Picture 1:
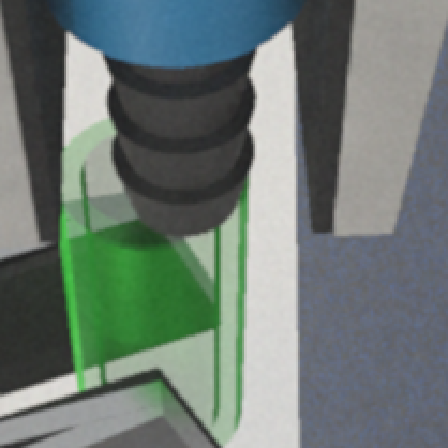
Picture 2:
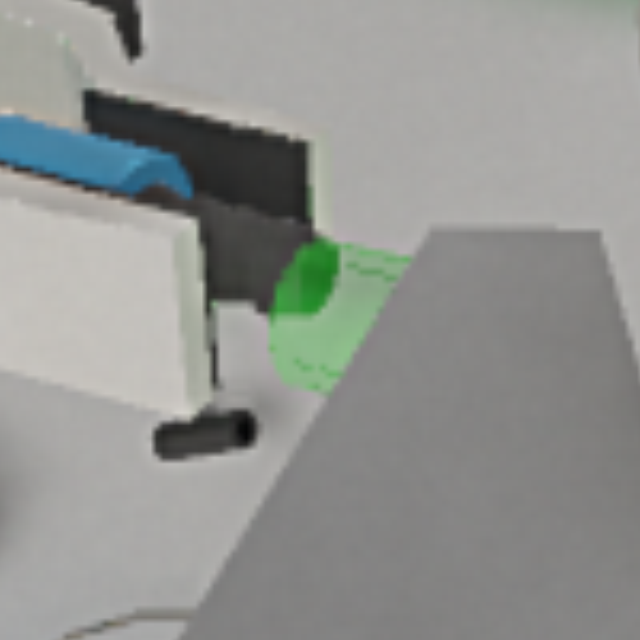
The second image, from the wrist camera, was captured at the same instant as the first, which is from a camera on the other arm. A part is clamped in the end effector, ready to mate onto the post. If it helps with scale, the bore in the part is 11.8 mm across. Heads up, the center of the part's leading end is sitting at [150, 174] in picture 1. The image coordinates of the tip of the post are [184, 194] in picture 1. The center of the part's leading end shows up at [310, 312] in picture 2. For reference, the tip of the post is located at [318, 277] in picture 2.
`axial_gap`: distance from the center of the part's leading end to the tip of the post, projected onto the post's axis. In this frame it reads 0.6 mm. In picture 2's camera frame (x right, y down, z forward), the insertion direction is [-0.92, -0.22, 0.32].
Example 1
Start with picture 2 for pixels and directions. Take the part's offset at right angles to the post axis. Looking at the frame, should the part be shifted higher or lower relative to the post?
Higher
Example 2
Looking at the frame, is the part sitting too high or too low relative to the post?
Too low
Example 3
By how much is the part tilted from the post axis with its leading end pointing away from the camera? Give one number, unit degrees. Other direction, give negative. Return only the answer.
2.3
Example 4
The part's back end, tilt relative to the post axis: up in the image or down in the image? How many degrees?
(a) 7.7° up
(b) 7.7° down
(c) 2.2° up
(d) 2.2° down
c
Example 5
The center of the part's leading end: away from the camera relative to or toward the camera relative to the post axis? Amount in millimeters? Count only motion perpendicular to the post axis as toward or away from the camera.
toward, 1 mm
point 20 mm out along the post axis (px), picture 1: [189, 334]
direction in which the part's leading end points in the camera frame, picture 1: [-0.03, -0.64, -0.77]
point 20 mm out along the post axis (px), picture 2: [481, 321]
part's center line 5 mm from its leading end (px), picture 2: [349, 321]
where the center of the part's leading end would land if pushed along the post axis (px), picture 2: [305, 311]
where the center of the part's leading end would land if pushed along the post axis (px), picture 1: [150, 169]
